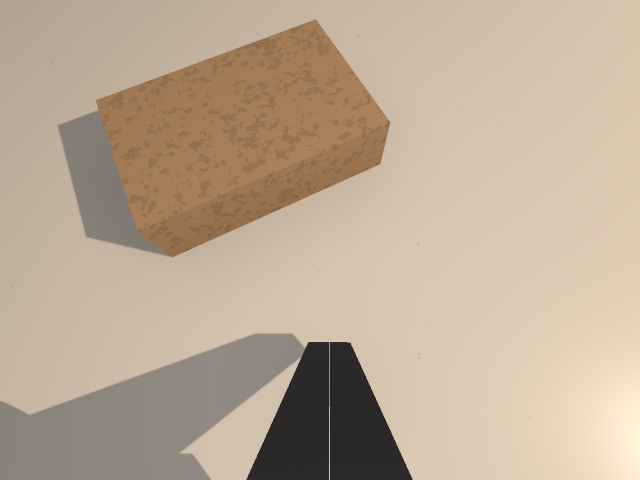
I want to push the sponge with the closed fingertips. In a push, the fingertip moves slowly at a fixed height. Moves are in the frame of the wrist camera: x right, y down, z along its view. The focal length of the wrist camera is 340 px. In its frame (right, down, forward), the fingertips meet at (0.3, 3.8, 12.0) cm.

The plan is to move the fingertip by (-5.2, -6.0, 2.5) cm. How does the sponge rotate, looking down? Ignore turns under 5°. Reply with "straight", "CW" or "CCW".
CW

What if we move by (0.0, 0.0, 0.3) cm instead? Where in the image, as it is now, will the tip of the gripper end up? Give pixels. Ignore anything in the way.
(328, 346)

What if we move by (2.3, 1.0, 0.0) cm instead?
(393, 376)
